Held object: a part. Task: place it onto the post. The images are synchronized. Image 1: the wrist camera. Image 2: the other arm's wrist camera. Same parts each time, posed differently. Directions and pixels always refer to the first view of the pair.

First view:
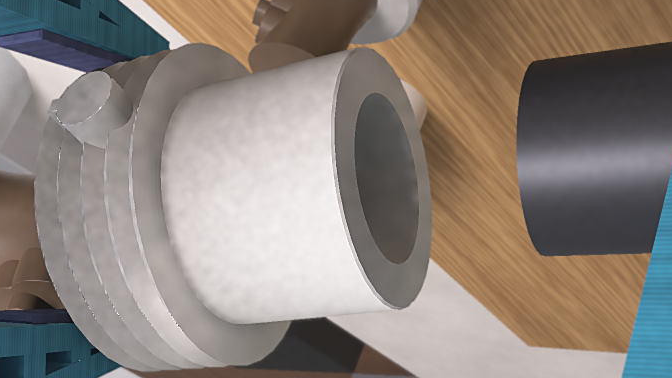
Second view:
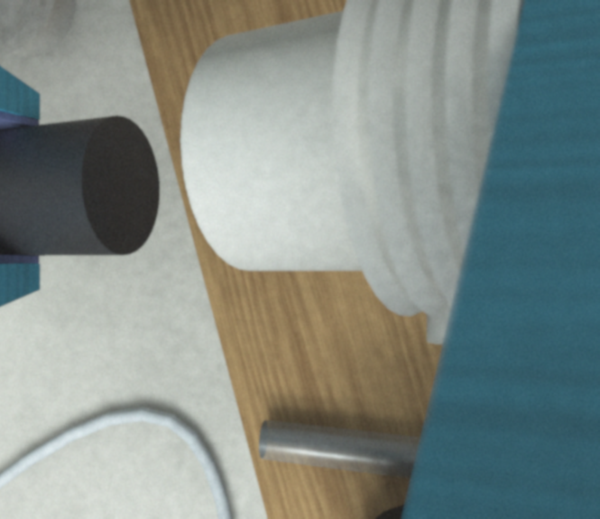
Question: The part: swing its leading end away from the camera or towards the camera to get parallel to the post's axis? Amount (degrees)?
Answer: 3° towards
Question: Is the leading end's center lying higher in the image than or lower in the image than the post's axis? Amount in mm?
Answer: 0.8 mm lower
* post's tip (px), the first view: [542, 159]
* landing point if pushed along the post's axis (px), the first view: [551, 165]
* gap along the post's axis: 19.7 mm

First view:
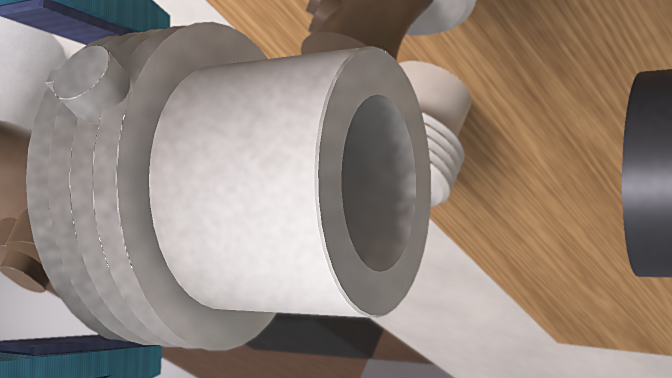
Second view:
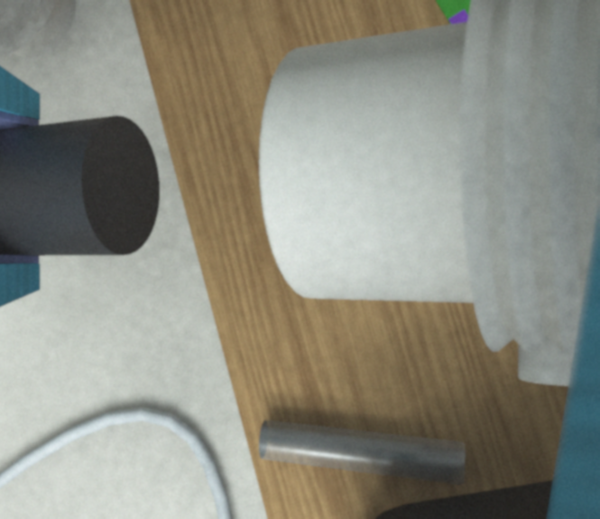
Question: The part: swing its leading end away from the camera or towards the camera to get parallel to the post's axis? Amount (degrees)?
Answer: 0°
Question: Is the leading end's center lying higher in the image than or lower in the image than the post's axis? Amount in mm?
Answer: 0.0 mm
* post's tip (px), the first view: [641, 175]
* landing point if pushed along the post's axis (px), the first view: [641, 175]
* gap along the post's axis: 29.6 mm

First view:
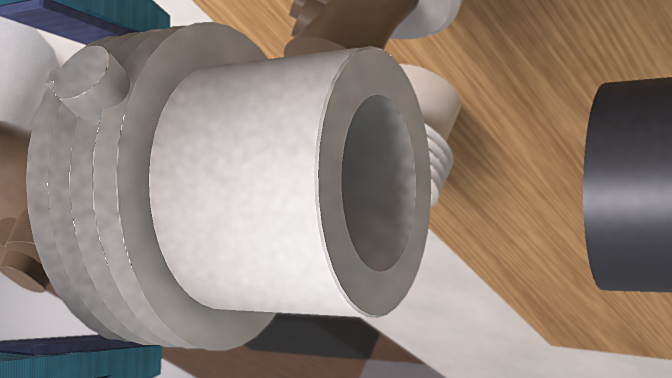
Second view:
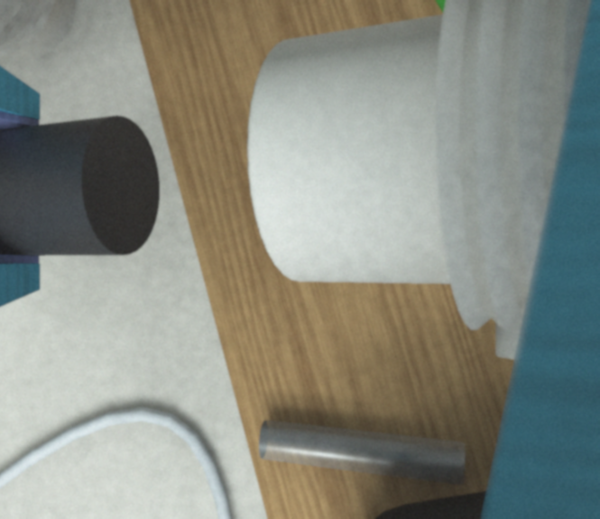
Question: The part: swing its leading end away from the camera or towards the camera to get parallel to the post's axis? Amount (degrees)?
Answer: 0°
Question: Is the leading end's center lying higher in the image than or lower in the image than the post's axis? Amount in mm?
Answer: 1.2 mm higher
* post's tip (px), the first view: [606, 187]
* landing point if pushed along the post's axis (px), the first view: [612, 176]
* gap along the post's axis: 26.8 mm
